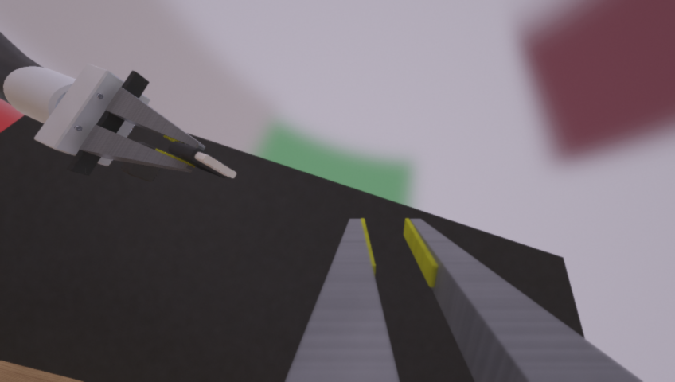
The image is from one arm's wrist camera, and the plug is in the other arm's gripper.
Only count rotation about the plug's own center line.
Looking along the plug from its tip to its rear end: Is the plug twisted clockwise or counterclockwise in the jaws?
clockwise
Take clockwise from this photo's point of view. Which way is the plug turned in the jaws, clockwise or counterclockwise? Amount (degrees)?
clockwise, 3.0°
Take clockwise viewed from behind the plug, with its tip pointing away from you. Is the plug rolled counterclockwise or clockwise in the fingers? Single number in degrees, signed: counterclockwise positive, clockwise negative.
3.0
